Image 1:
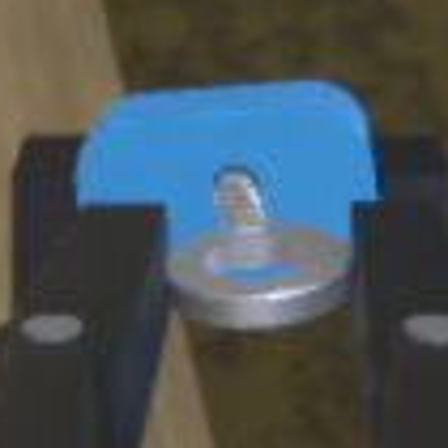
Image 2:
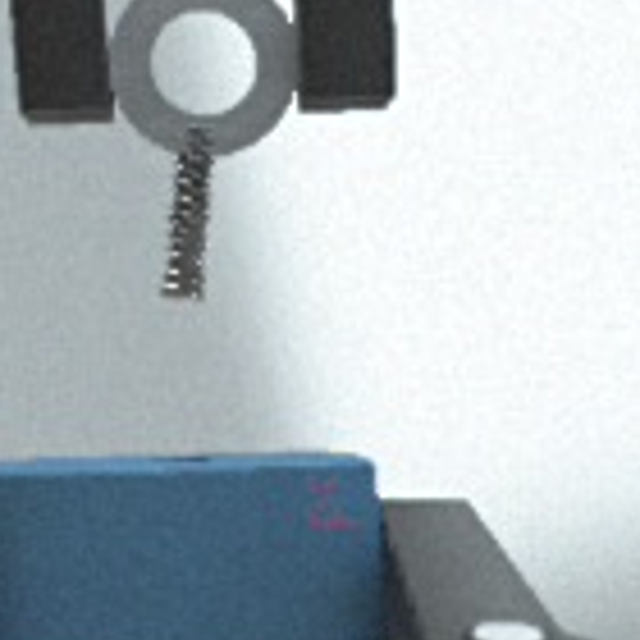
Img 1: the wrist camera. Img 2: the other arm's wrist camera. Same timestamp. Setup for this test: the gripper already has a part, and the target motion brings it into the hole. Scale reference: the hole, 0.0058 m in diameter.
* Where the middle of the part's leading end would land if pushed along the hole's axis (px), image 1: (238, 158)
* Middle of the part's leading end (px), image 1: (234, 191)
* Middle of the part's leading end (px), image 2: (182, 298)
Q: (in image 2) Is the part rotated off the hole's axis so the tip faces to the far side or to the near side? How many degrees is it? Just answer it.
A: Far side, 5°
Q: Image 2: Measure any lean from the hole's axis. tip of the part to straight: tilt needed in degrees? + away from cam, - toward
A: -5°
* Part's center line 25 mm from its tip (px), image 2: (204, 50)
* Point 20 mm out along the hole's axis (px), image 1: (229, 235)
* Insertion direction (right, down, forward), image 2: [0.03, 0.98, -0.20]
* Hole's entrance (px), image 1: (235, 188)
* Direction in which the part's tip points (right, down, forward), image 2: [-0.10, 0.99, -0.10]
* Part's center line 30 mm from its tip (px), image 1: (266, 296)
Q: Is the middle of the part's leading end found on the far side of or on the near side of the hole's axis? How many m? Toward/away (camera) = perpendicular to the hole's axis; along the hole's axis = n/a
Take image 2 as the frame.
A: Far side, 0.0037 m
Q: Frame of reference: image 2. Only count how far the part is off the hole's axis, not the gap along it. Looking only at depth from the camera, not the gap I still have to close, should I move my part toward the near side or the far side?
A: Toward the near side.
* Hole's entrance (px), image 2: (184, 459)
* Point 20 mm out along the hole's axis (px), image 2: (174, 250)
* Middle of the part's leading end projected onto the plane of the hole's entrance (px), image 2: (190, 457)
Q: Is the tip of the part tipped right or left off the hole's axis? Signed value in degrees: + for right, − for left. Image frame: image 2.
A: -8
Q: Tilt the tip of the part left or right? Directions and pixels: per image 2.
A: Right
